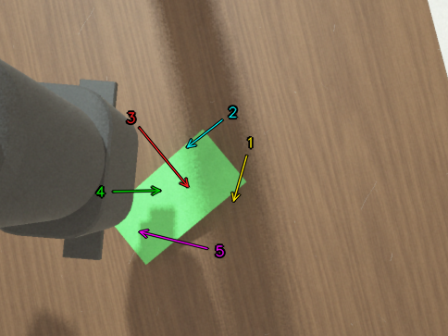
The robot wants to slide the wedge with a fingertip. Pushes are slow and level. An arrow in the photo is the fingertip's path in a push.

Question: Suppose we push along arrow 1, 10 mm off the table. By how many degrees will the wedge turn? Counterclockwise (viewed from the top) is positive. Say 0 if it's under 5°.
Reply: -26
